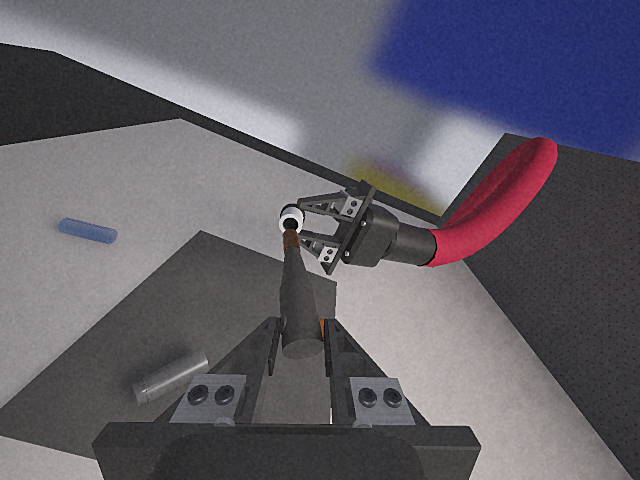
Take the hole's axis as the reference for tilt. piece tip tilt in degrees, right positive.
-12
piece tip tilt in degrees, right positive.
-12
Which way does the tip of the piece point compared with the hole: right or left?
Left
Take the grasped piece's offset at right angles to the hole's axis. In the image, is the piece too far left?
No
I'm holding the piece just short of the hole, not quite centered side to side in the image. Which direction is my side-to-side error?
Rightward.
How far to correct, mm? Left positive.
1.5 mm
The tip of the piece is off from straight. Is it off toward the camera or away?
toward
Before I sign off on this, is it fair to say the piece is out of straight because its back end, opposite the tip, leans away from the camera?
Yes
